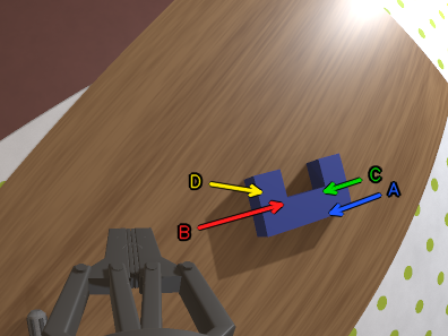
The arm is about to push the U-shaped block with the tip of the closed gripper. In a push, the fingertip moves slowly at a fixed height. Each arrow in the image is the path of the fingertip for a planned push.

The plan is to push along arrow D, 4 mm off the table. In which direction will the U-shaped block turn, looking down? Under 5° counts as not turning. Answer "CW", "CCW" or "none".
none
